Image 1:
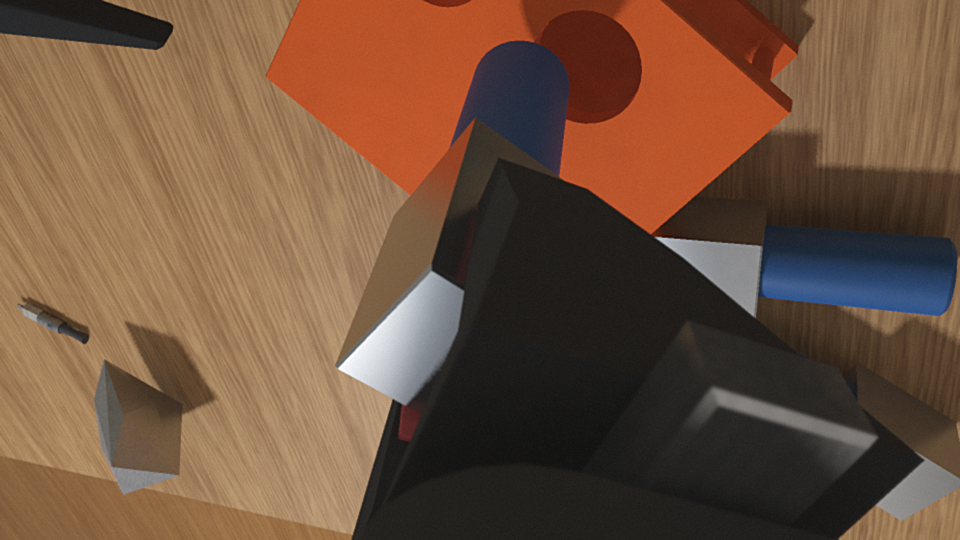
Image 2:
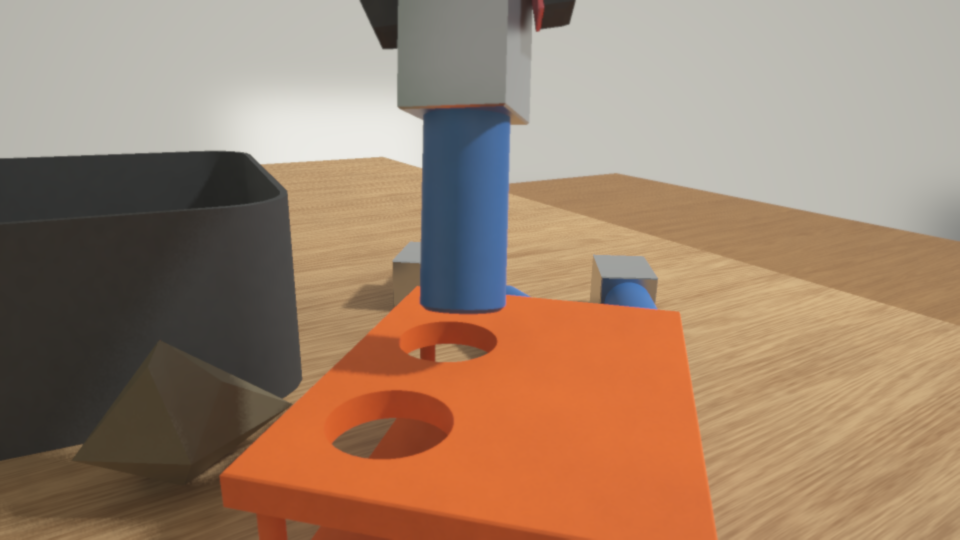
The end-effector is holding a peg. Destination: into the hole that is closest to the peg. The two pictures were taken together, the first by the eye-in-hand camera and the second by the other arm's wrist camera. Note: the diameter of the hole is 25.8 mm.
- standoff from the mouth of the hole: 12.5 mm
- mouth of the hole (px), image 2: [448, 340]
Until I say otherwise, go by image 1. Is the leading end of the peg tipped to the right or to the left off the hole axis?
left
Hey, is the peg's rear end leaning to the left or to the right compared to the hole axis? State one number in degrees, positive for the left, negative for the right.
-13
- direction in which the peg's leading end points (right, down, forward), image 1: [0.14, -0.65, 0.75]
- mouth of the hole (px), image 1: [583, 69]
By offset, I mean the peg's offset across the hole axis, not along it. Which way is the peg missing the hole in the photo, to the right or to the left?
It's missing it to the left.
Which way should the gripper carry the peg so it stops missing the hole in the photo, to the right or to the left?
It should carry it to the right.
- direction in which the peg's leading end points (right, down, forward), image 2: [-0.02, 1.00, 0.06]
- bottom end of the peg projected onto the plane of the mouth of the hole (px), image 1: [539, 64]
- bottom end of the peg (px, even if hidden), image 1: [521, 84]
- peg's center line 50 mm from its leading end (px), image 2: [467, 98]
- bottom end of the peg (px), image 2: [462, 309]
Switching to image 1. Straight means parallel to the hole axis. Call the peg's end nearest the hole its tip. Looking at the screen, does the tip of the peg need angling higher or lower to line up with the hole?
Lower
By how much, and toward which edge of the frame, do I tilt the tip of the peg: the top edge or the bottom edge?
5° toward the bottom edge
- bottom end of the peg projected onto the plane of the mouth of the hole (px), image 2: [462, 356]
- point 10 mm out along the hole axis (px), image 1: [571, 85]
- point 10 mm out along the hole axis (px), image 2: [448, 304]
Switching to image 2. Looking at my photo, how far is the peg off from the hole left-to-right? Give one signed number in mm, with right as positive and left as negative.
+3.6 mm
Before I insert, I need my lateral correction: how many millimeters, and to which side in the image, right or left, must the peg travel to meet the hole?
3.6 mm, left
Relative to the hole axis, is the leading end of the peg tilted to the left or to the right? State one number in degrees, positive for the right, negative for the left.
-1
